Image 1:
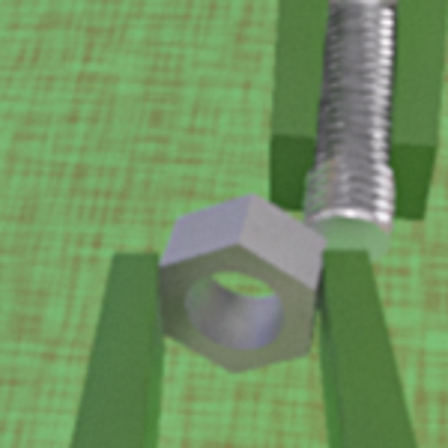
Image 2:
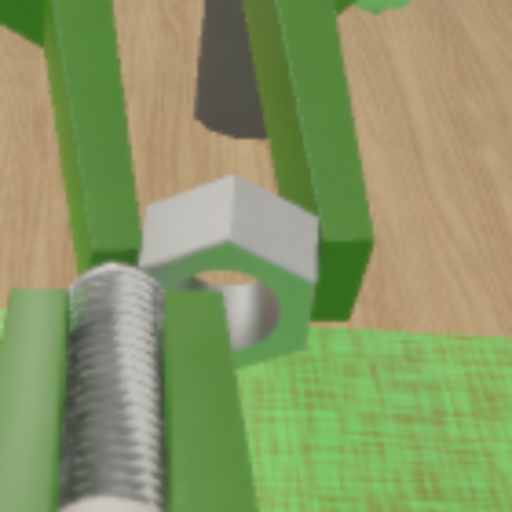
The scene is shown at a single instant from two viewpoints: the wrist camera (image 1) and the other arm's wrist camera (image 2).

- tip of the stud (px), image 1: [346, 241]
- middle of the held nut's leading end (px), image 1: [250, 259]
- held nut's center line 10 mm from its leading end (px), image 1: [235, 311]
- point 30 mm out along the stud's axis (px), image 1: [331, 447]
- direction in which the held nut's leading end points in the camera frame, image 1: [0.19, -0.67, 0.72]
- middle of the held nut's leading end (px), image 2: [223, 311]
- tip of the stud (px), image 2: [115, 309]
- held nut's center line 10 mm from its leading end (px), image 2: [229, 248]
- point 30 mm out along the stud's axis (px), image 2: [117, 178]
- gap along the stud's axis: 2.8 mm
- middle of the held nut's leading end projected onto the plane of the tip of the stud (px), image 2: [225, 325]
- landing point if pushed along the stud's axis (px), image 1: [252, 242]
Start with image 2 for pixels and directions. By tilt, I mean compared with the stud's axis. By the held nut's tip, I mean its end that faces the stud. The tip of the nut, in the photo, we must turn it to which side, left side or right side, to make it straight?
right
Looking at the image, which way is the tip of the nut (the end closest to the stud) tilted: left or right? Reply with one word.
left
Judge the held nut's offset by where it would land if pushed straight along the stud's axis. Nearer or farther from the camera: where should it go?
nearer
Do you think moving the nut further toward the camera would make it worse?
No
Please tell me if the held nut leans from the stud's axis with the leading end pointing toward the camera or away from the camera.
away
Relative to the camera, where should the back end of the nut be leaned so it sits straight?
Away from the camera
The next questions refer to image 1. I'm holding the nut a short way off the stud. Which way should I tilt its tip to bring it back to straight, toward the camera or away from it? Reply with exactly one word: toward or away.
toward
